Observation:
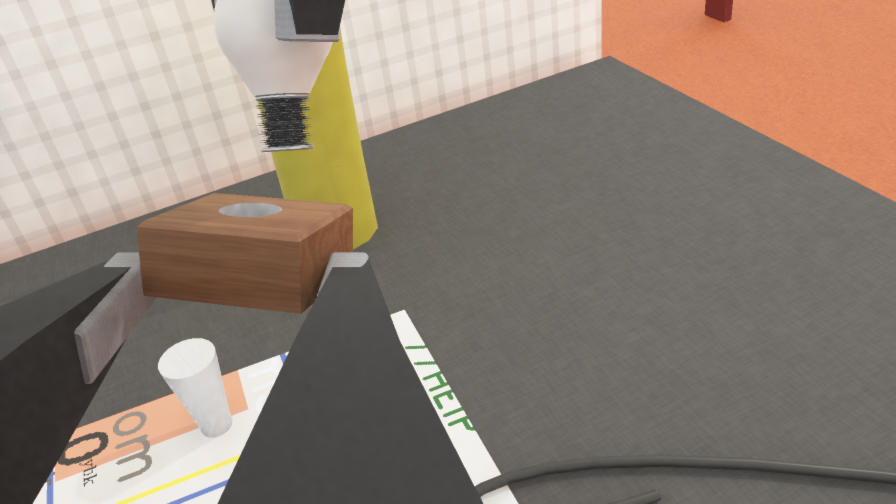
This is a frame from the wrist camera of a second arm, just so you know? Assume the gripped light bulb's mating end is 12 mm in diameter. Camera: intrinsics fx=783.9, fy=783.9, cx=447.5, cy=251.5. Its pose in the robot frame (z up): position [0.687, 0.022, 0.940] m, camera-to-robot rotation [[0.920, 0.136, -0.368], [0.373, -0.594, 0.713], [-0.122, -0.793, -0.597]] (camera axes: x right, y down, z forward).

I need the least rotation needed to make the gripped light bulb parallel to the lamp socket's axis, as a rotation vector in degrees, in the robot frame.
[5, 7, -3]

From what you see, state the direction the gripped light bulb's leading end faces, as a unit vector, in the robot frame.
[0.14, -0.46, -0.88]

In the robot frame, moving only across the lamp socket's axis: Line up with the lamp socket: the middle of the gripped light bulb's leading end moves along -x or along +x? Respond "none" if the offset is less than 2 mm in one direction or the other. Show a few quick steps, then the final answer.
Move right ≈ -8.3 mm, along [0.81, 0.54, -0.22]
Move to the far side ≈ -3.8 mm, along [-0.58, 0.75, -0.31]
x: -8.3 × 0.81 + -3.8 × -0.58 = -4.5 mm
=> -x

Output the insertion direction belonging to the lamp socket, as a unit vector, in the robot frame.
[0.00, -0.38, -0.93]

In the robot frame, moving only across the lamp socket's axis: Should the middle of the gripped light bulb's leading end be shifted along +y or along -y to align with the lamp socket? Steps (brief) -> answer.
Move right ≈ -8.3 mm, along [0.81, 0.54, -0.22]
Move to the far side ≈ -3.8 mm, along [-0.58, 0.75, -0.31]
y: -8.3 × 0.54 + -3.8 × 0.75 = -7.3 mm
=> -y

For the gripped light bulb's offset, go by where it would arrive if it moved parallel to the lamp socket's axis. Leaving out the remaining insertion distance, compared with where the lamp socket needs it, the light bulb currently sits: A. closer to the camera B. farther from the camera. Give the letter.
B

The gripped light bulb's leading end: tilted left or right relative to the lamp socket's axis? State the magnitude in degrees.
right, 3 degrees

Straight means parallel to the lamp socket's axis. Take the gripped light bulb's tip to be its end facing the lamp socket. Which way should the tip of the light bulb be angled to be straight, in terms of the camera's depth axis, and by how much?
Away from the camera, 9°

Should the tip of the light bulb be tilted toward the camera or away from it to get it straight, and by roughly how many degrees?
Away from the camera, 9°
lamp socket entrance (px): (250, 209)
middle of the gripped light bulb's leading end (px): (287, 150)
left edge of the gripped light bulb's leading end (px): (260, 152)
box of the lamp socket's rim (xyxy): [219, 202, 281, 217]
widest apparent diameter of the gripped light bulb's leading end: 53 px
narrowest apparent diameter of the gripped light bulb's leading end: 1 px
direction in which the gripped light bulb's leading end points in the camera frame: [0.07, 0.99, 0.15]
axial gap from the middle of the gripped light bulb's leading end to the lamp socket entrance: 12.2 mm
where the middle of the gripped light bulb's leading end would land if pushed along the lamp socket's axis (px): (288, 204)
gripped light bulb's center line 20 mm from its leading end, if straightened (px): (284, 57)
